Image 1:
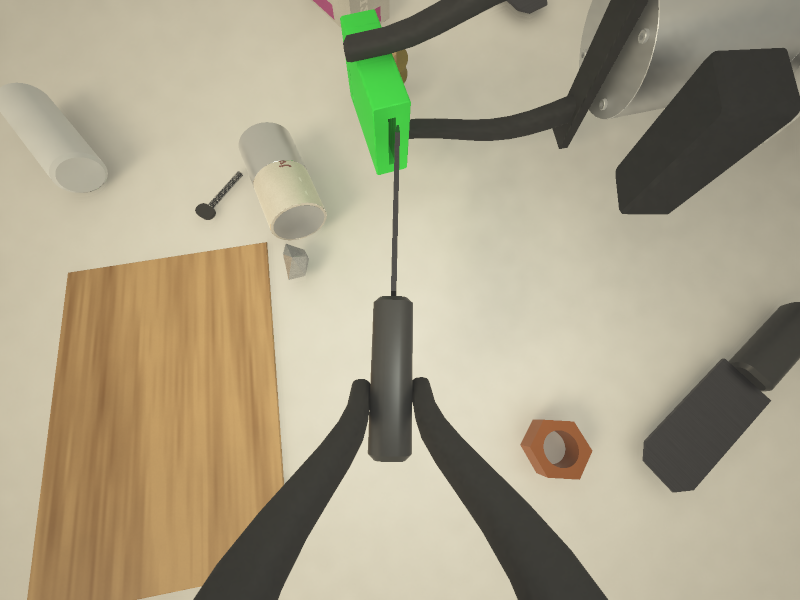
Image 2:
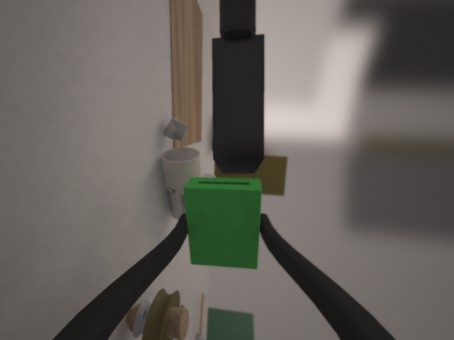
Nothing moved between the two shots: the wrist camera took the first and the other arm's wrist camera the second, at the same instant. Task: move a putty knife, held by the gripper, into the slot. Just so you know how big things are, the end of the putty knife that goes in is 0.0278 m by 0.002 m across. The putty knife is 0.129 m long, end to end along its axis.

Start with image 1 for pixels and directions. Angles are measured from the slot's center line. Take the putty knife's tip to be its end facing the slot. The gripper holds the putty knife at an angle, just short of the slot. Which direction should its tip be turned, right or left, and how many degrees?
Left, 18 degrees
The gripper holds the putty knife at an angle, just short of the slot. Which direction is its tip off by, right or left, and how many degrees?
Right, 18 degrees
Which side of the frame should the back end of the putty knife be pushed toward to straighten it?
Right
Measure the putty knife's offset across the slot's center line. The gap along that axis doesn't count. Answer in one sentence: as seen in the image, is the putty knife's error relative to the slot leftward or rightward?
Its error is rightward.
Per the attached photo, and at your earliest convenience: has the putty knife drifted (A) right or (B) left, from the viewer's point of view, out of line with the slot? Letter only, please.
A
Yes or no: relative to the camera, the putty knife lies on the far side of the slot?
No
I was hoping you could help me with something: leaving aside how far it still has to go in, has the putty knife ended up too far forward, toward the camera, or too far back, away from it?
forward
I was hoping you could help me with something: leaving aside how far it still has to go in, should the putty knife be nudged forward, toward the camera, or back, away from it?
back
